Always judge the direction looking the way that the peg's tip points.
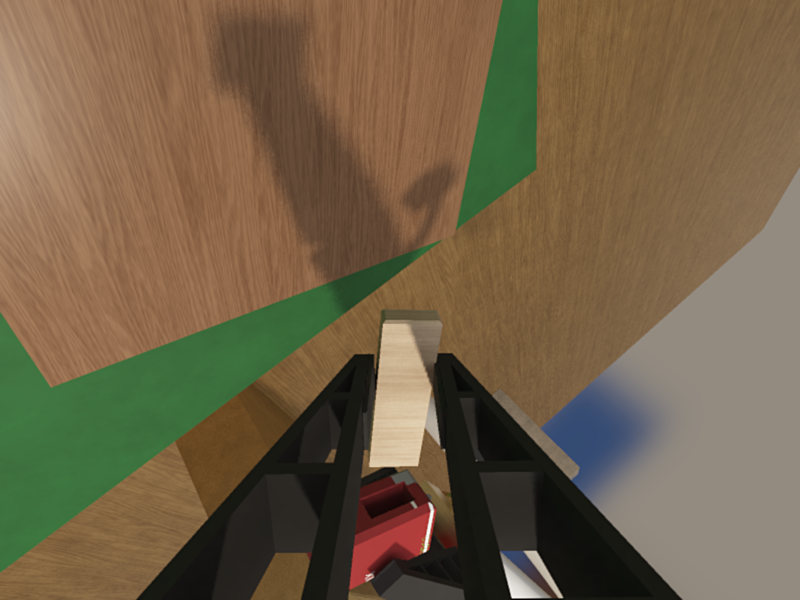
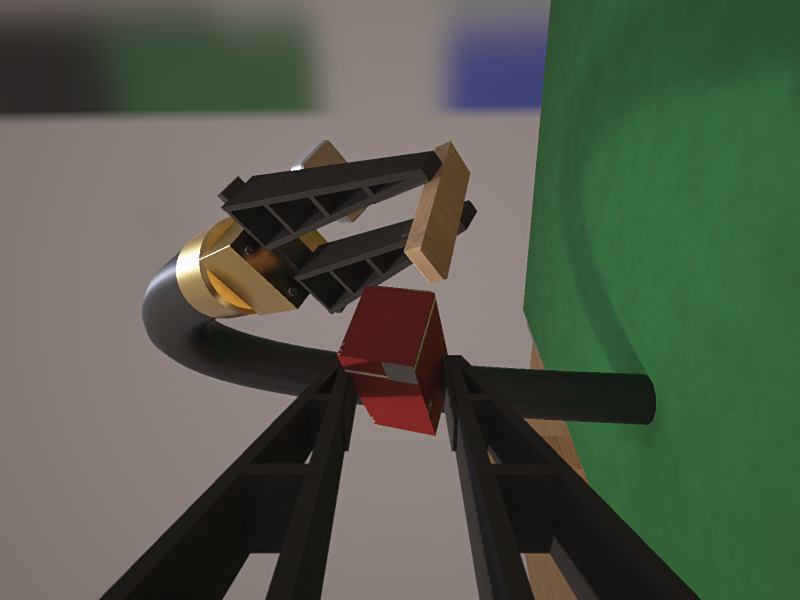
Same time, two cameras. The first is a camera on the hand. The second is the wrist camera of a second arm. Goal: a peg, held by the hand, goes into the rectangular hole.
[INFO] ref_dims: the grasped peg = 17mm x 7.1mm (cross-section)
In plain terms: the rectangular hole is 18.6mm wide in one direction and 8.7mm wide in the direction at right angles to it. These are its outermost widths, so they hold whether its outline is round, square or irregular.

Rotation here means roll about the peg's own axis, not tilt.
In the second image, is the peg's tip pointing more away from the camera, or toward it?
Toward
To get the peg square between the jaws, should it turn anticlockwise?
No
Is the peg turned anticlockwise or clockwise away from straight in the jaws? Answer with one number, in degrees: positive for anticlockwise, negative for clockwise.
6
